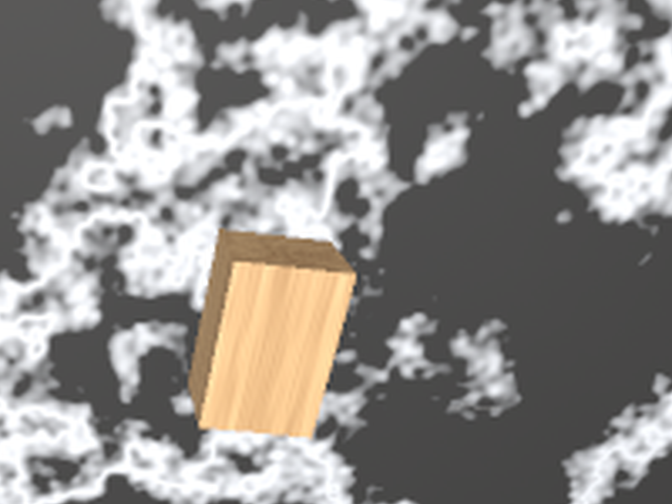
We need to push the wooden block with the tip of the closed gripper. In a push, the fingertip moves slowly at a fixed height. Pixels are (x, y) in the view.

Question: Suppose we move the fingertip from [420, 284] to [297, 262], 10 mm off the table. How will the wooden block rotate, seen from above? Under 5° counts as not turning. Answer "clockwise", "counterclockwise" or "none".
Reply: counterclockwise
